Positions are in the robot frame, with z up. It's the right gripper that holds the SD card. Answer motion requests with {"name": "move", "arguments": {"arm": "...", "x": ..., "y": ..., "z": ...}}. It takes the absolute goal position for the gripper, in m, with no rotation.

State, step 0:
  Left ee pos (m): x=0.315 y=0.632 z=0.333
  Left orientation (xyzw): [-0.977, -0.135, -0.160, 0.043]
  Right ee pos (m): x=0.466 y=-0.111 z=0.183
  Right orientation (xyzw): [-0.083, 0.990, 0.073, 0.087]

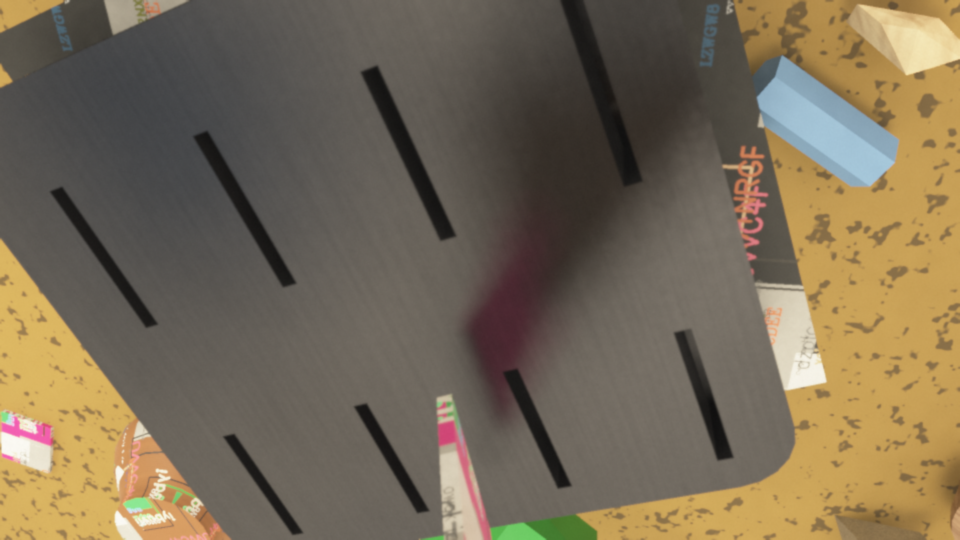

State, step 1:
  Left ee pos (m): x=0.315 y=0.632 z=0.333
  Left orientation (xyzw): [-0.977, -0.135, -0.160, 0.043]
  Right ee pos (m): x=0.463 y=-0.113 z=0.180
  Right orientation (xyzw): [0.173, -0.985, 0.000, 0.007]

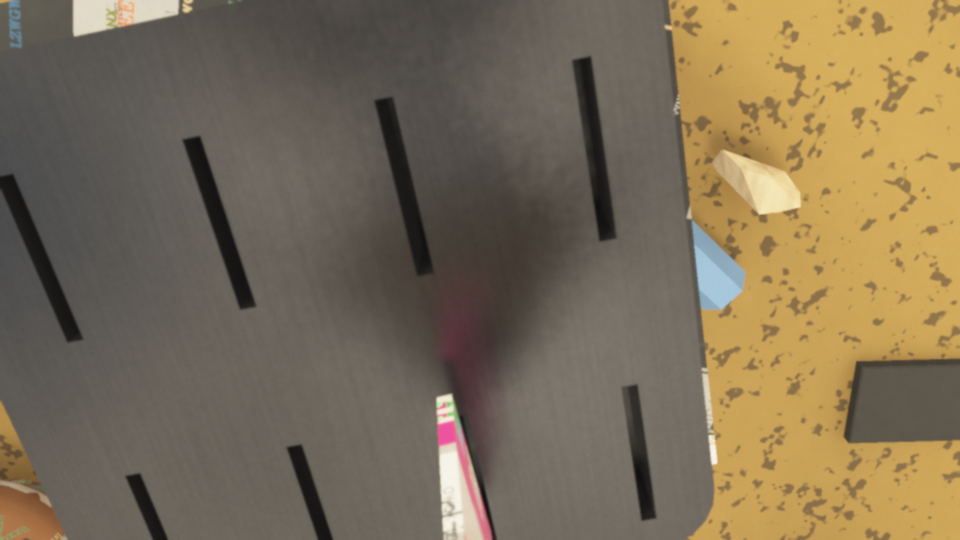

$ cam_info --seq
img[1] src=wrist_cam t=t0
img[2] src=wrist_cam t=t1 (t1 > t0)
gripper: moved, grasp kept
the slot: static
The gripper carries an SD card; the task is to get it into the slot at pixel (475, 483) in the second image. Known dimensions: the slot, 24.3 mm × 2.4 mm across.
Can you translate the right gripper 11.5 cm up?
{"name": "move", "arguments": {"arm": "right", "x": 0.463, "y": -0.113, "z": 0.295}}

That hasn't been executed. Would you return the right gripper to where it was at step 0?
{"name": "move", "arguments": {"arm": "right", "x": 0.466, "y": -0.111, "z": 0.183}}

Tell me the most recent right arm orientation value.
[0.173, -0.985, 0.000, 0.007]

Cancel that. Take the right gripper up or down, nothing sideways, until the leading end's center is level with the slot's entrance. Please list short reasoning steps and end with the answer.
Now at x=0.463 y=-0.113 z=0.180
Move by x=0.000 y=0.000 z=-0.005
x: 0.463 + 0.000 = 0.463
y: -0.113 + 0.000 = -0.113
z: 0.180 - 0.005 = 0.175
So: {"name": "move", "arguments": {"arm": "right", "x": 0.463, "y": -0.113, "z": 0.175}}
